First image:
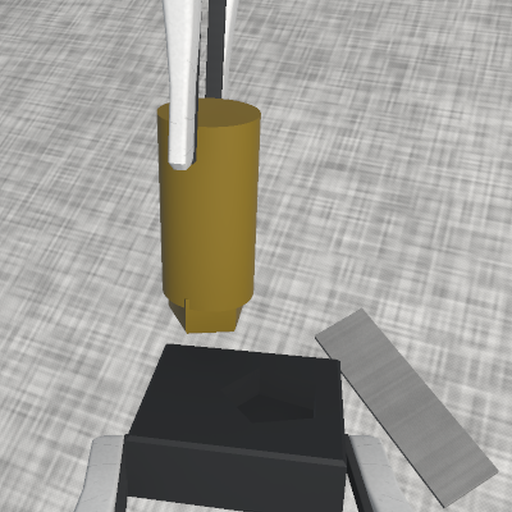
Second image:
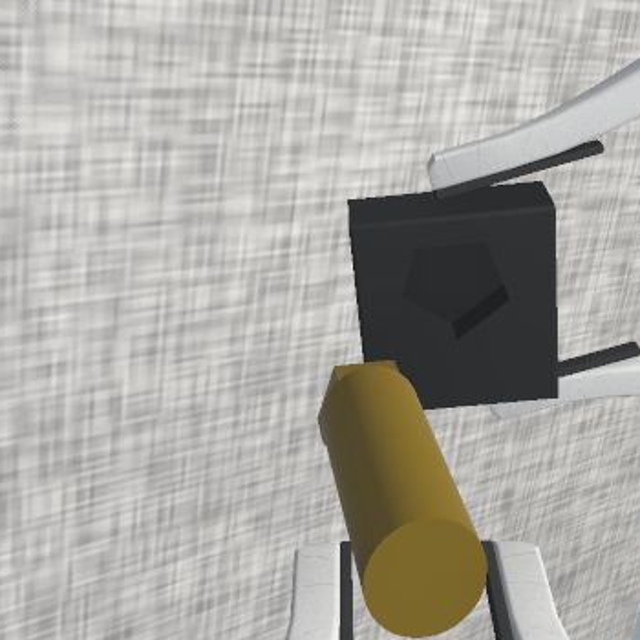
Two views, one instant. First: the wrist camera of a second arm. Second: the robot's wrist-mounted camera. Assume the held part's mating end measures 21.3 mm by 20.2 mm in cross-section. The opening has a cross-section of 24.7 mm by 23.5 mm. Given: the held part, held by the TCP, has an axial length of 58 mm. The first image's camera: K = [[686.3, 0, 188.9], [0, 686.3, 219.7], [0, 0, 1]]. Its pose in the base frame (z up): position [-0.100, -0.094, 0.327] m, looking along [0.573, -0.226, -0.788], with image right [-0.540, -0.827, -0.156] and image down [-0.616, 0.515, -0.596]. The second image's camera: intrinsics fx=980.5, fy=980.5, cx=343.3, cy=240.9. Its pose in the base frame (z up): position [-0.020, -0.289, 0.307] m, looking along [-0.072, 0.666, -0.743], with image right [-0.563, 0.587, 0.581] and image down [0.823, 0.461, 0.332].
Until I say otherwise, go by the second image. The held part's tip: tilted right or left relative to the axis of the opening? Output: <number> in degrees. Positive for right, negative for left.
-9

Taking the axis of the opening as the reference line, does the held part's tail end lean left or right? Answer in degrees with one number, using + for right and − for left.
9

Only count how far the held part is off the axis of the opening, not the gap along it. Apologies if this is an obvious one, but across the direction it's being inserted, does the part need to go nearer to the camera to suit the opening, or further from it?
nearer

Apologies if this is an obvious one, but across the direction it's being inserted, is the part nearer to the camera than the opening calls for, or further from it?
further

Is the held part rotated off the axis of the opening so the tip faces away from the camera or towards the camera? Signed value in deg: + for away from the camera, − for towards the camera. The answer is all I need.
0

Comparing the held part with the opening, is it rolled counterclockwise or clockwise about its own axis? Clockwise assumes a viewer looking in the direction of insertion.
Clockwise

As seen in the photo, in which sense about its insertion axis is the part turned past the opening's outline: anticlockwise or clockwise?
clockwise

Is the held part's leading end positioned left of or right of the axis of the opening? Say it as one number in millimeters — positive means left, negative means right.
22

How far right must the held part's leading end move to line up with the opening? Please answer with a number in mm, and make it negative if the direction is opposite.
22
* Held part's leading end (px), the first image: (207, 313)
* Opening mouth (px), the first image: (272, 395)
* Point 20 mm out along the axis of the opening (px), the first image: (276, 321)
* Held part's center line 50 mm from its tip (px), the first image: (208, 143)
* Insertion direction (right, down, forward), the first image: [-0.01, 0.95, 0.32]
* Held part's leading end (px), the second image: (364, 397)
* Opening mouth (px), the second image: (452, 288)
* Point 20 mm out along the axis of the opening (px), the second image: (463, 333)
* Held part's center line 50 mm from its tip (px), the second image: (415, 547)
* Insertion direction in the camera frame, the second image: [0.00, -0.40, 0.92]
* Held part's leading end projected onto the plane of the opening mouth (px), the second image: (363, 374)
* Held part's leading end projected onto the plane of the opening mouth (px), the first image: (207, 344)

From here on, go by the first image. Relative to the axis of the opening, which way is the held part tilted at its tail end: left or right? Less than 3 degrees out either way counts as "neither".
neither

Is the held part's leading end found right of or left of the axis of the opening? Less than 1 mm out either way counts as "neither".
Left
